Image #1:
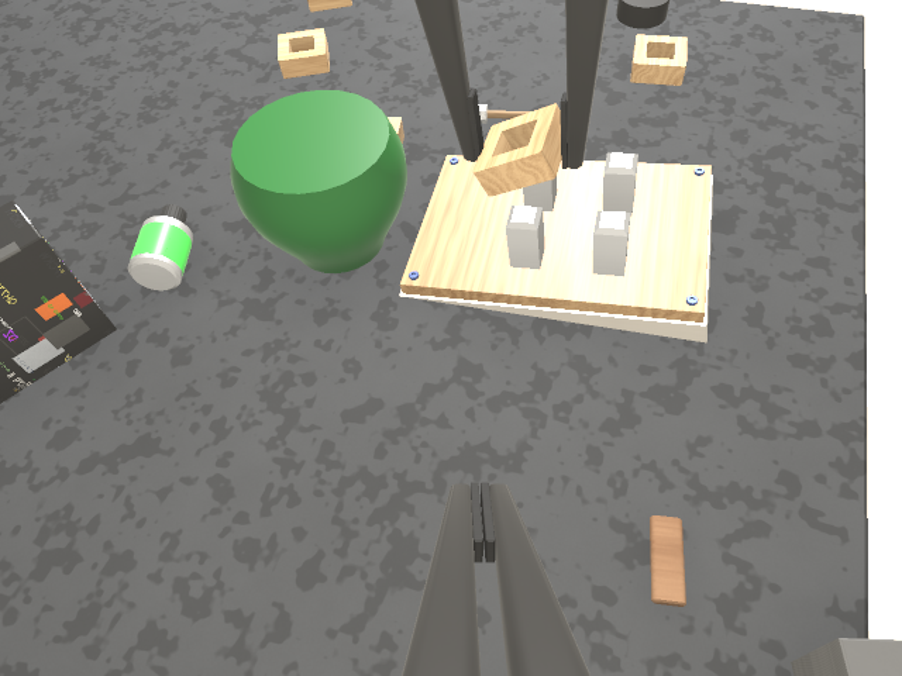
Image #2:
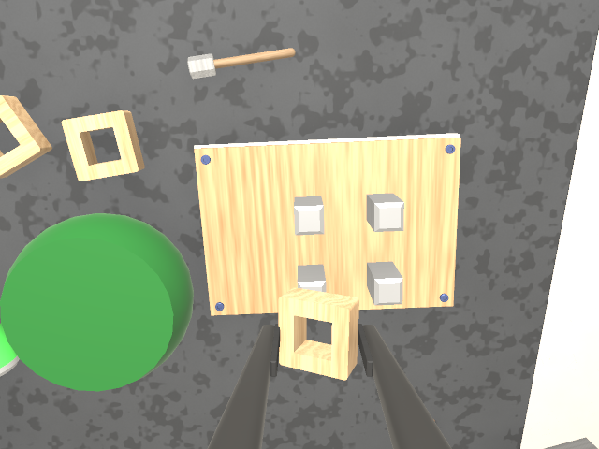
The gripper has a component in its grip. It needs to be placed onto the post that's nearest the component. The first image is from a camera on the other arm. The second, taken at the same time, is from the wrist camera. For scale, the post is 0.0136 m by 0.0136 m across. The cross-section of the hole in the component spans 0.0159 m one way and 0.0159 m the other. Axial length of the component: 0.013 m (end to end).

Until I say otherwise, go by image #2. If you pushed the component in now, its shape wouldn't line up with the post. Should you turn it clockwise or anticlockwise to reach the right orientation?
Turn it anticlockwise.
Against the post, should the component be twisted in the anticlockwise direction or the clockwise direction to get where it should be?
anticlockwise
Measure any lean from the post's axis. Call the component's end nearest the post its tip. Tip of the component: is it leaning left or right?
Right.
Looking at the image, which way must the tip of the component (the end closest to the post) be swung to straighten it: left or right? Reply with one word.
left
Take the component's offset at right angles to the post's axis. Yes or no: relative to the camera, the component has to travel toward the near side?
Yes
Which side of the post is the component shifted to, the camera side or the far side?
The far side, 1.4 mm.
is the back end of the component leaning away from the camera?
no
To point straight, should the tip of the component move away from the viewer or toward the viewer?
toward
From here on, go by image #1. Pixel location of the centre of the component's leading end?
[529, 163]
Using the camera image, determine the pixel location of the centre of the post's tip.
[523, 214]
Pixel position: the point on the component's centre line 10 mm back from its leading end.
[517, 143]
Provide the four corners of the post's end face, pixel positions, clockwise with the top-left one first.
[514, 205], [537, 207], [533, 223], [510, 221]
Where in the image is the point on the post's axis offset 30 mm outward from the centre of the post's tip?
[519, 157]
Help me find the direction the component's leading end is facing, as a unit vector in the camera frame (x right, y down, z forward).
[0.51, 0.61, 0.60]
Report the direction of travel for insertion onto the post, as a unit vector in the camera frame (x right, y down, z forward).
[0.15, 0.58, 0.80]
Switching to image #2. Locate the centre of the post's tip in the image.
[312, 296]
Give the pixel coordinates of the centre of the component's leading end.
[324, 325]
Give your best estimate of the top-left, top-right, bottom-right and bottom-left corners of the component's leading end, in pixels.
[292, 286], [359, 297], [357, 365], [291, 350]
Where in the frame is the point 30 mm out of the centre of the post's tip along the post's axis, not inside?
[313, 325]
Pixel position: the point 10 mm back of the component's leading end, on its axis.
[314, 335]
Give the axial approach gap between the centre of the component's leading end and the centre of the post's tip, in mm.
28.4 mm
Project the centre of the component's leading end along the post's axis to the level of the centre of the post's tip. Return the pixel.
[321, 298]
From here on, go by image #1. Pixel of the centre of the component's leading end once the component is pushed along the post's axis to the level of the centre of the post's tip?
[533, 216]
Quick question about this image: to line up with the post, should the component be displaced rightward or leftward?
It should be displaced leftward.
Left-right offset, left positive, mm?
-3.8 mm
